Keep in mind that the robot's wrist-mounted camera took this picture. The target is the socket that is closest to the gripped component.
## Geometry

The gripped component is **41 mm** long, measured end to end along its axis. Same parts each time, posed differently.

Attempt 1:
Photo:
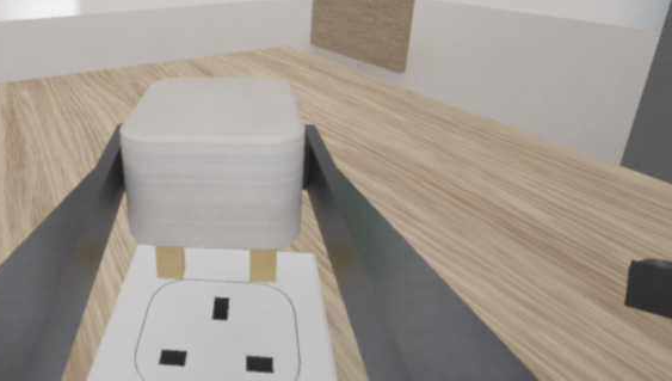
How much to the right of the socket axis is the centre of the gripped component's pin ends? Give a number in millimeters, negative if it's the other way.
0

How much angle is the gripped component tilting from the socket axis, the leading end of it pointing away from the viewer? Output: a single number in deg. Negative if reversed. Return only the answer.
-2

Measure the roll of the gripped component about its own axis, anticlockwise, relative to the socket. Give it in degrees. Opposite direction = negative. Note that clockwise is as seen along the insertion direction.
1

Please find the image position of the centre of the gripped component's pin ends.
(219, 250)

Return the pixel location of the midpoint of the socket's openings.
(218, 329)

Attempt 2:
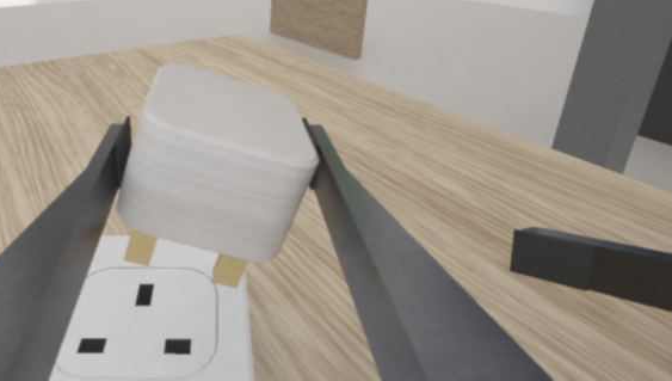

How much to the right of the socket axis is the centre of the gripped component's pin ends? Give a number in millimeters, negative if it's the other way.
12

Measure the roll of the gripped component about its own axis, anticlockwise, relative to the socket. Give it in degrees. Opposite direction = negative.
0

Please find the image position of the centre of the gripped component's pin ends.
(183, 244)

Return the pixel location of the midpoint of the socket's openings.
(140, 315)

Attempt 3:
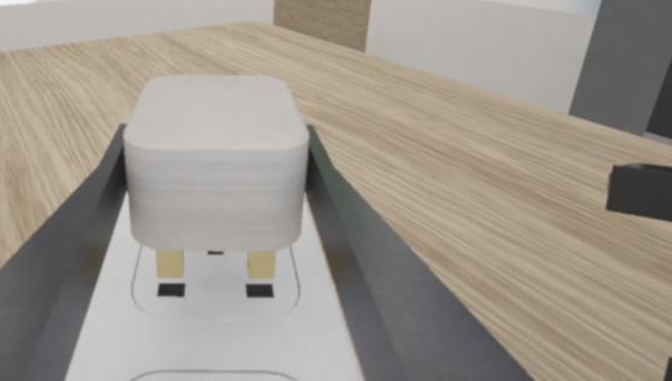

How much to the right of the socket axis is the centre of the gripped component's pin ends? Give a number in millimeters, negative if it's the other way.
0

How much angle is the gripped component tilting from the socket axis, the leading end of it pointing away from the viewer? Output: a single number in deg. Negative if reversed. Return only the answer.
0

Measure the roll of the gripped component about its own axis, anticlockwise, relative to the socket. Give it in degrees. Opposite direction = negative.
0

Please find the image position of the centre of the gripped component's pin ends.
(215, 247)

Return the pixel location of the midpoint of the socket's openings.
(215, 263)

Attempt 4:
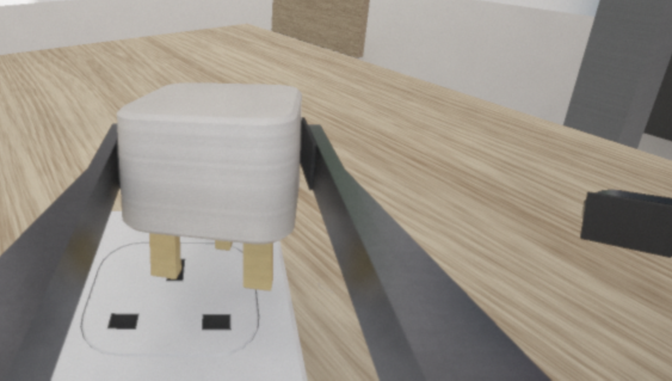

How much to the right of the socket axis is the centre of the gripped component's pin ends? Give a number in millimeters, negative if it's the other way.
12

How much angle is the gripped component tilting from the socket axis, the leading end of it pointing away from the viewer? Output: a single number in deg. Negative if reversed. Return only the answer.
-11

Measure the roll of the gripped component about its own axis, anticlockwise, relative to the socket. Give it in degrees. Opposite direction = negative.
-13

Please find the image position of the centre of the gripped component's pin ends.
(219, 258)

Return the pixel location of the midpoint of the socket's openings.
(173, 290)

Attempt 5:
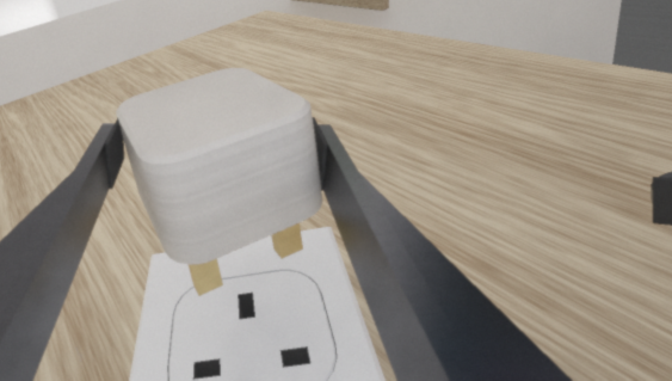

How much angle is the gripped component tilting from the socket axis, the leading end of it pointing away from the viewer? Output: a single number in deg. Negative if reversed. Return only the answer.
-3

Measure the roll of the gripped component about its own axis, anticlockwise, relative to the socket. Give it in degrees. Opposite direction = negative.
22

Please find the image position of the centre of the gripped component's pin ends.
(234, 246)

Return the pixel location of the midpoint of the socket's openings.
(248, 328)

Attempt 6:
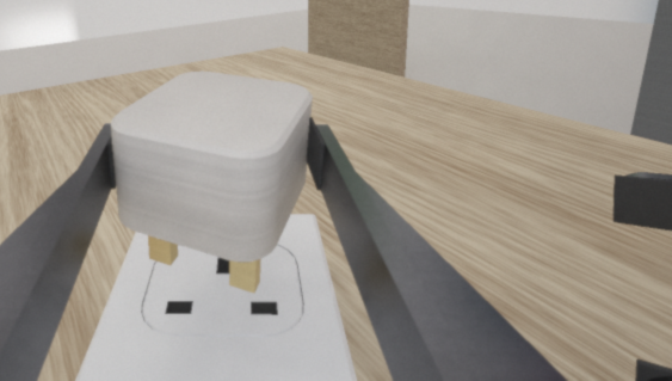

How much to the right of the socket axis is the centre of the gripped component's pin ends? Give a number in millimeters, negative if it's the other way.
-1

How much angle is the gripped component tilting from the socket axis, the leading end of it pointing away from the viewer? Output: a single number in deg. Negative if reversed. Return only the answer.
4

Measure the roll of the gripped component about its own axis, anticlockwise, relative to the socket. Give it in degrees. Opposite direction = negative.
-20

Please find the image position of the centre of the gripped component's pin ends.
(217, 247)

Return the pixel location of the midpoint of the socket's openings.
(223, 282)
